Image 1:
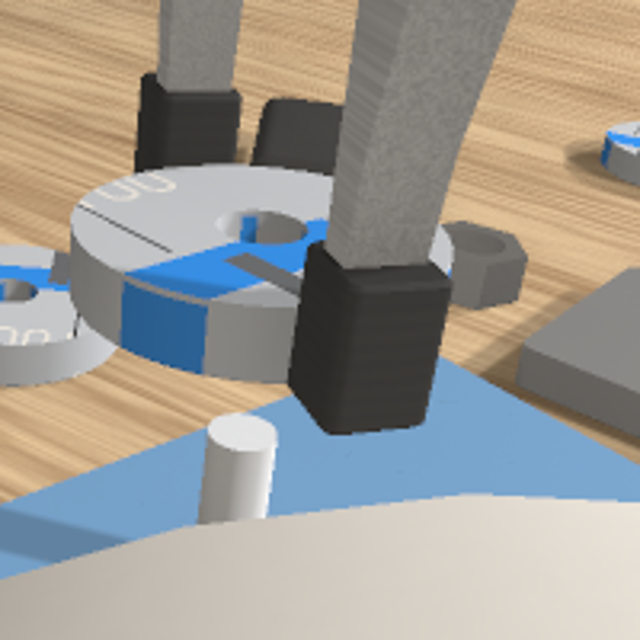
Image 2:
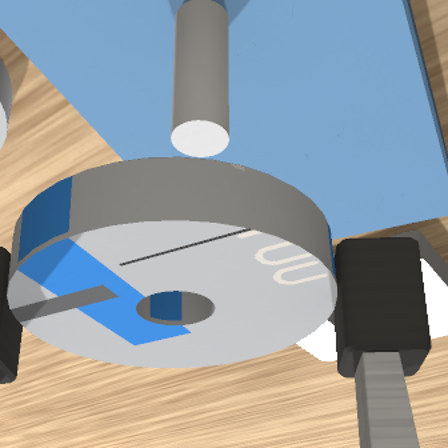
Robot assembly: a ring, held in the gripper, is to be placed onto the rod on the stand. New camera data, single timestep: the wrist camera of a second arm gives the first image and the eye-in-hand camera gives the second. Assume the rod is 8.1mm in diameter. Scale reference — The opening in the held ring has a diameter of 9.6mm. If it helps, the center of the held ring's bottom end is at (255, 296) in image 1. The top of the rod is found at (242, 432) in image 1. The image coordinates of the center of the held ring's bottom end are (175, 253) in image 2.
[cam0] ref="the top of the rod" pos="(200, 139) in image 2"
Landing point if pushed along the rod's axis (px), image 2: (179, 131)
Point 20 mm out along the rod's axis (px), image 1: (263, 274)
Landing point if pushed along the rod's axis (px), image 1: (236, 446)
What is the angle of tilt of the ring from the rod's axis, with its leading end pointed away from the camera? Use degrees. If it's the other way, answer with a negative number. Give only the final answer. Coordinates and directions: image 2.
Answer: 1
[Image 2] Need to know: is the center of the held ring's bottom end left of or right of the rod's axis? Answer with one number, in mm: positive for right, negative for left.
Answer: -2.9
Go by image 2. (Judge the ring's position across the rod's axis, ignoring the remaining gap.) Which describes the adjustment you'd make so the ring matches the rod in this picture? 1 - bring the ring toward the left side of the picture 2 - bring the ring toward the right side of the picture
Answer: 2
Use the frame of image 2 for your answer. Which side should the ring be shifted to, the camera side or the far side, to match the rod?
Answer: The far side, 1.5 mm.
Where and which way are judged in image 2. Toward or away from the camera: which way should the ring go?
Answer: Away from the camera
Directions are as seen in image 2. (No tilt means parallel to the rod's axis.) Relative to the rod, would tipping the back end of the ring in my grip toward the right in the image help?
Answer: No
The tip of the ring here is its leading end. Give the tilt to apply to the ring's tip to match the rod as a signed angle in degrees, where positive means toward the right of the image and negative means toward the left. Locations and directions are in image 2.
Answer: +2°
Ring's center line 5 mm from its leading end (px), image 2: (175, 288)
